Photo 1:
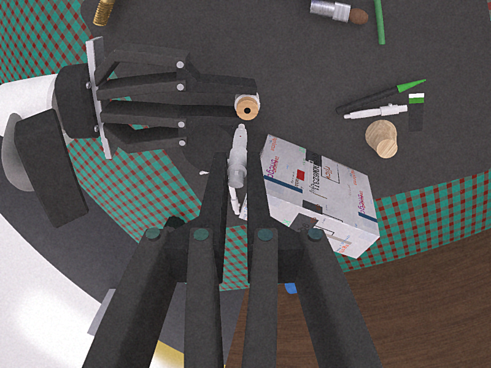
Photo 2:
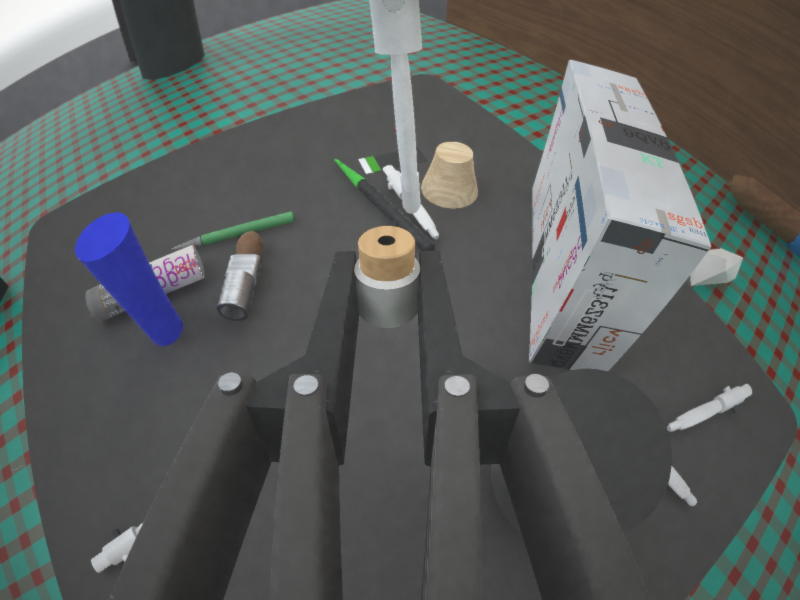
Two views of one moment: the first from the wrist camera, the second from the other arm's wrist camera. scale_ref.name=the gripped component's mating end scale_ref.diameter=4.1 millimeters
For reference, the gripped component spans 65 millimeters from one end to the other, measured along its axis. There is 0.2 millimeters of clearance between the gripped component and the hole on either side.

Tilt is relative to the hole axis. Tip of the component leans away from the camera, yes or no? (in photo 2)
Yes
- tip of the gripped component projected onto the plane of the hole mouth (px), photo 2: (411, 247)
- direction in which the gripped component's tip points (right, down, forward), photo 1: [0.03, -0.57, 0.82]
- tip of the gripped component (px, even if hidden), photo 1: (241, 125)
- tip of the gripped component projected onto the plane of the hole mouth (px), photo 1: (241, 118)
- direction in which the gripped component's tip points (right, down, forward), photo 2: [0.08, 0.71, 0.70]
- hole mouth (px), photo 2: (386, 240)
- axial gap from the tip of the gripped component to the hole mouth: 10.7 mm

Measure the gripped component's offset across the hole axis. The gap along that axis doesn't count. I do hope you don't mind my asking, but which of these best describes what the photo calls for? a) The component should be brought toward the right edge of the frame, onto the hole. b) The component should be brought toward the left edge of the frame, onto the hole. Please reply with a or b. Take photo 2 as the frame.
b

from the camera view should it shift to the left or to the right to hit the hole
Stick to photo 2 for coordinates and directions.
to the left
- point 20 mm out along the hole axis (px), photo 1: (247, 124)

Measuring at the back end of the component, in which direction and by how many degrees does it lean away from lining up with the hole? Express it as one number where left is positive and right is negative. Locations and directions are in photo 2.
+4.7°

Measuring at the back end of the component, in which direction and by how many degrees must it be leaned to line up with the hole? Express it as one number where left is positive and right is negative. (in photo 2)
-4.7°
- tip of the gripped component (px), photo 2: (412, 210)
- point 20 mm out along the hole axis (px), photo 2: (385, 168)

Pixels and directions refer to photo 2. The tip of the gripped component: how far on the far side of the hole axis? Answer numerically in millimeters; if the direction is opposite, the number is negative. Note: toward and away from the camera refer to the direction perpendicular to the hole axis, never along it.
-3.1

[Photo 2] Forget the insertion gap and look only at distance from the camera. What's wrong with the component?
Too close to the camera.
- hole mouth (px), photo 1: (247, 110)
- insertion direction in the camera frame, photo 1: [0.00, -0.64, 0.77]
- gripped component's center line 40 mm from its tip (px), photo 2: (397, 36)

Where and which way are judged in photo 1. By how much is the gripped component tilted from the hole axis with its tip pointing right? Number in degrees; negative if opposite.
1.7

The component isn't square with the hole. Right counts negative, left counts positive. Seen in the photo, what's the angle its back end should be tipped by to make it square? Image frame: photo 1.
-1.7°

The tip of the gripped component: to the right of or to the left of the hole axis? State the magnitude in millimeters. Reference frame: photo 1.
left, 3.7 mm
